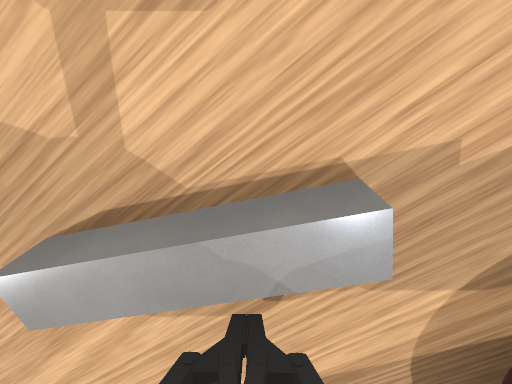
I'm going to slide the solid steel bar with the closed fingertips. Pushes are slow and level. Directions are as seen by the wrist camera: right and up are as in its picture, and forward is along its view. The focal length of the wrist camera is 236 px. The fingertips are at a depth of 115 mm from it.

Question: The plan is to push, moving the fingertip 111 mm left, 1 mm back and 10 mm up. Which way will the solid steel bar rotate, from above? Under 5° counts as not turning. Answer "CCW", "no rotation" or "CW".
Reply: no rotation

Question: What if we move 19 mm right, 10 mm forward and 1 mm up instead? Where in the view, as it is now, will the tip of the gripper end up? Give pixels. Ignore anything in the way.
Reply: (283, 308)

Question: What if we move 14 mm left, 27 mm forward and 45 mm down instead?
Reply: (225, 370)

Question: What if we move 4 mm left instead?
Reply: (239, 321)
